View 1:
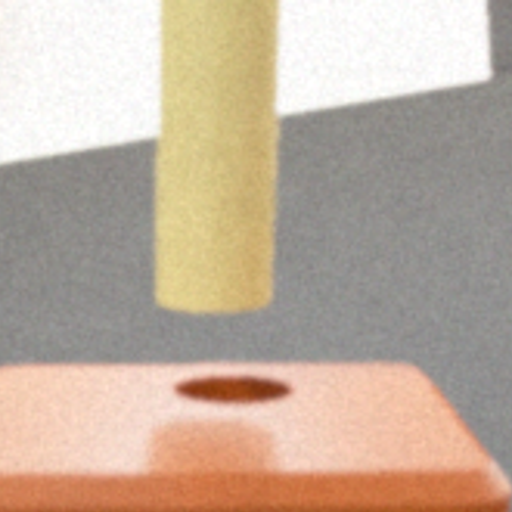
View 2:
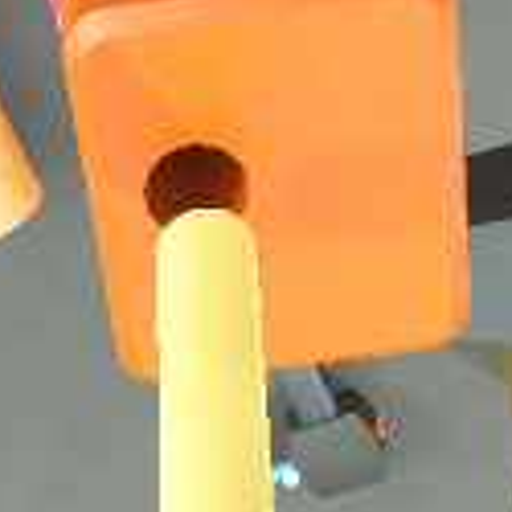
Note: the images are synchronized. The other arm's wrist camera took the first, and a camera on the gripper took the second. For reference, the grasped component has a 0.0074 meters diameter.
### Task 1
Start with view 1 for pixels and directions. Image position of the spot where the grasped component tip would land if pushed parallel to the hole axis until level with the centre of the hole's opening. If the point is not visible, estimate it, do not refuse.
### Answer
(211, 391)
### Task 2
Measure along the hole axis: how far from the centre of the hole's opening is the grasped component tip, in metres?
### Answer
0.0059 m
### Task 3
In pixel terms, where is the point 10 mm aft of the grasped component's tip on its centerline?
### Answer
(217, 137)
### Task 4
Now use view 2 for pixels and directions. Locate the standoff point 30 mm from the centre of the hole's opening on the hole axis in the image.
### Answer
(205, 433)
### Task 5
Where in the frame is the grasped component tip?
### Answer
(206, 252)
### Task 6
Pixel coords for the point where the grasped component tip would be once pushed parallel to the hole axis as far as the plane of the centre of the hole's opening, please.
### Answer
(205, 209)
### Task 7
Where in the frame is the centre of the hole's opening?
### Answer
(196, 192)
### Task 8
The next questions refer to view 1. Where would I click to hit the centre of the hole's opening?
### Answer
(232, 389)
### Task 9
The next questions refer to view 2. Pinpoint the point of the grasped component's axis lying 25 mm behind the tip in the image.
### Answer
(214, 458)
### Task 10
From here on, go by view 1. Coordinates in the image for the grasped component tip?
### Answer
(213, 300)
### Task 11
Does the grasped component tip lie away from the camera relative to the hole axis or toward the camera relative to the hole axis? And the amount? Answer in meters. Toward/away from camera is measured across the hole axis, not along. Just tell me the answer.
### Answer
toward, 0.0006 m
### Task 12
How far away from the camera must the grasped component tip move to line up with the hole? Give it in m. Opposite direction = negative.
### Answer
0.0006
